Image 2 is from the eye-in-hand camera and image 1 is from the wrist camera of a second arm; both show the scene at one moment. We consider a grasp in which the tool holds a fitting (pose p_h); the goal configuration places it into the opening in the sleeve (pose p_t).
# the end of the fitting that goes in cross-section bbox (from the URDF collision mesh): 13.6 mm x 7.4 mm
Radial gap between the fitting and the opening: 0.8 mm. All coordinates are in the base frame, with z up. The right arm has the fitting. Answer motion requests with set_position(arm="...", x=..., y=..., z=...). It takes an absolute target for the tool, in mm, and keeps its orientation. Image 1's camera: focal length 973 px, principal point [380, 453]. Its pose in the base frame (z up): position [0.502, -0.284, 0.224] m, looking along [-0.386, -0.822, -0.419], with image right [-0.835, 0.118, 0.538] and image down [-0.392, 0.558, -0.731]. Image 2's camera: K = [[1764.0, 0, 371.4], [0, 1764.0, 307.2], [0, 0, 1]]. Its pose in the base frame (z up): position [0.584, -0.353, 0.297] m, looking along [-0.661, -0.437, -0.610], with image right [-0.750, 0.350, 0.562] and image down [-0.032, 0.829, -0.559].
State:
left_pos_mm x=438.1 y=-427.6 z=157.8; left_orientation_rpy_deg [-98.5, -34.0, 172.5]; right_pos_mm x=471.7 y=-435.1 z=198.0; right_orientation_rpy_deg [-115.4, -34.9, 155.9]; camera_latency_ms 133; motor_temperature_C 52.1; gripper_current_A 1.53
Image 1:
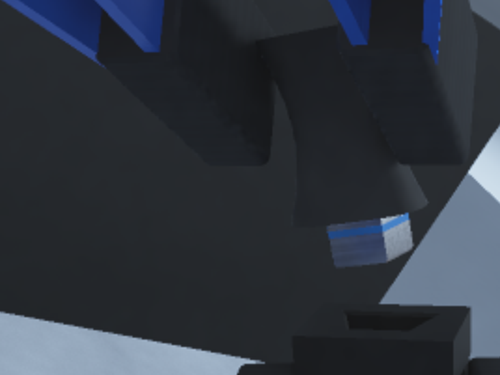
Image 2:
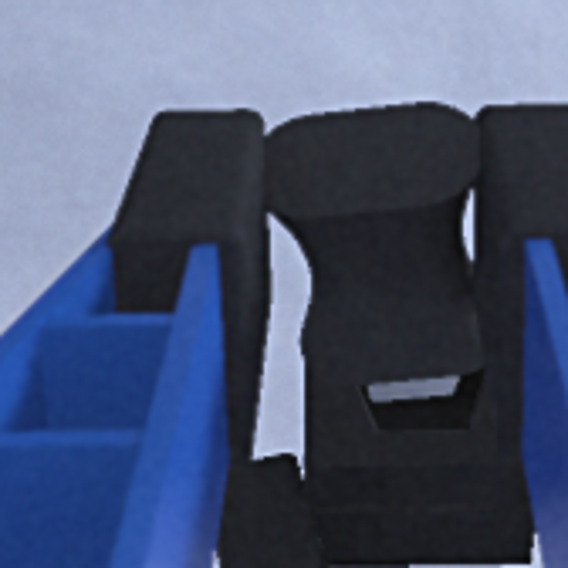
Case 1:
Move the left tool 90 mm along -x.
set_position(arm="left", x=348.1, y=-427.6, z=157.8)
